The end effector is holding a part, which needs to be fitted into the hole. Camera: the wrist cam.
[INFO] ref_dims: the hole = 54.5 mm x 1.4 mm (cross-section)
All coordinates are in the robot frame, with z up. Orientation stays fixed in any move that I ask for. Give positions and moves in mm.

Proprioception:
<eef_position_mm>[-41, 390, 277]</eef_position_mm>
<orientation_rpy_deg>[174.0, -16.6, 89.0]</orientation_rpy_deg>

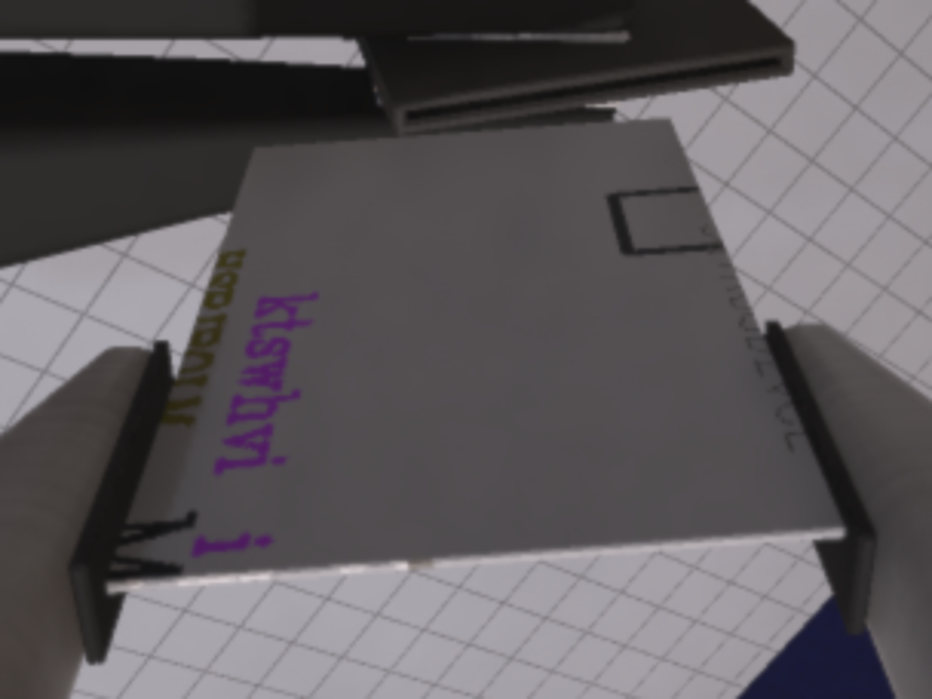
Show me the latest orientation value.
[174.0, -16.6, 89.0]
